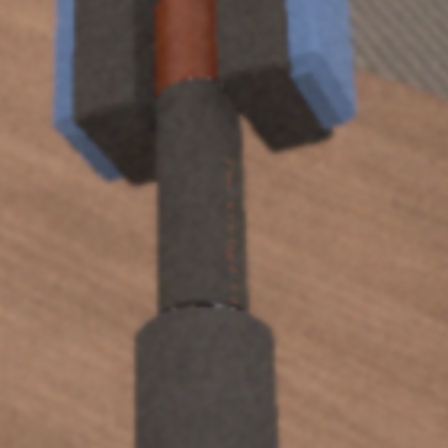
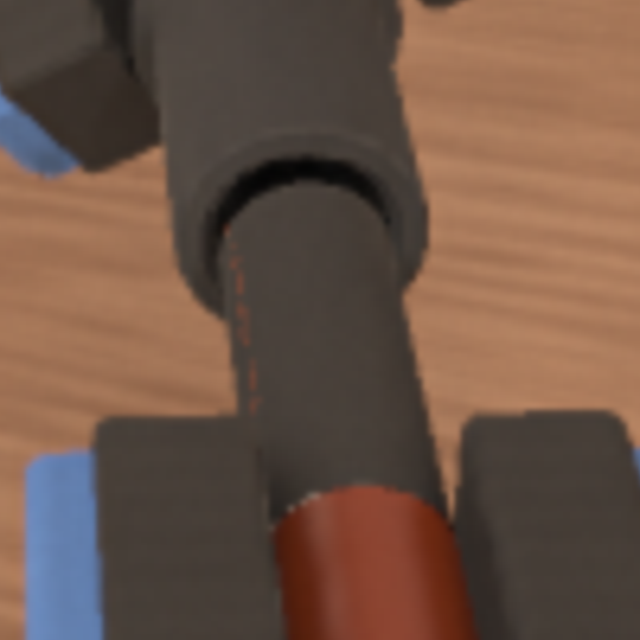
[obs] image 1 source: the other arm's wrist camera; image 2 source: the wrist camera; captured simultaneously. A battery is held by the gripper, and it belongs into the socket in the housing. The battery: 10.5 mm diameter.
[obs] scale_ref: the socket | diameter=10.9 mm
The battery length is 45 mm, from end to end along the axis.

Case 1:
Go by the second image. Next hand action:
It's lined up and straight, so push it straight in.
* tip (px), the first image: (203, 322)
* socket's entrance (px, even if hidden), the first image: (203, 335)
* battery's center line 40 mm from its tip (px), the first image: (196, 35)
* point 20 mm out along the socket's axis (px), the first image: (200, 184)
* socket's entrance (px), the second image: (302, 238)
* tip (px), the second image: (304, 253)
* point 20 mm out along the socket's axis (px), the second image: (335, 433)
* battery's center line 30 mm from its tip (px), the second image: (359, 566)
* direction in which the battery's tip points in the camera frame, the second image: [-0.02, -0.47, 0.88]
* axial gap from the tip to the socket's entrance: 1.7 mm
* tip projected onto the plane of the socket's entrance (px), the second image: (302, 238)
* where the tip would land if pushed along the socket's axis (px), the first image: (203, 335)
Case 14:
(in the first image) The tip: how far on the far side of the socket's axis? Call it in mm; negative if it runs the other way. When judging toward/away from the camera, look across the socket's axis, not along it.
0.0
